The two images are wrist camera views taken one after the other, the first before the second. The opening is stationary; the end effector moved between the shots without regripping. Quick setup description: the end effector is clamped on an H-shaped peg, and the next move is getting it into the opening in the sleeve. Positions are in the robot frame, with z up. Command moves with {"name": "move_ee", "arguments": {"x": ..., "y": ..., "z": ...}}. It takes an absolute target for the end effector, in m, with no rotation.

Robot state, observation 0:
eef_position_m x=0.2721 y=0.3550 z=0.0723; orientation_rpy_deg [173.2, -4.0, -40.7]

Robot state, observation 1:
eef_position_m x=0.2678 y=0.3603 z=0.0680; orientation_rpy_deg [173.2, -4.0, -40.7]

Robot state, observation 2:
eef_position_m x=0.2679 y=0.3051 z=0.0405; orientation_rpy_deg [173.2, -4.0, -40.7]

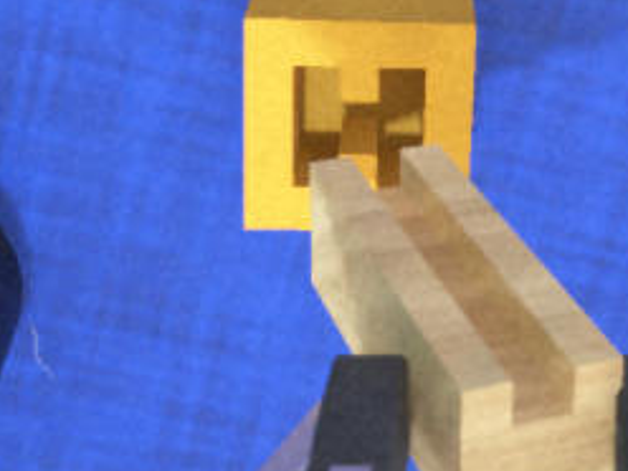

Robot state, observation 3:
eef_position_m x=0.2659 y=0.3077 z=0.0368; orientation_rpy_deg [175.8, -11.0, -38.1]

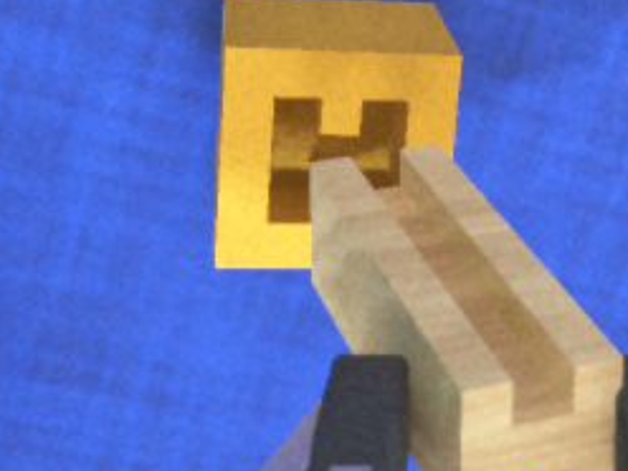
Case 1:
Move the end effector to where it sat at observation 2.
{"name": "move_ee", "arguments": {"x": 0.2679, "y": 0.3051, "z": 0.0405}}
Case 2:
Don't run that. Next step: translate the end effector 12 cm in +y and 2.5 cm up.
{"name": "move_ee", "arguments": {"x": 0.2659, "y": 0.4277, "z": 0.0618}}
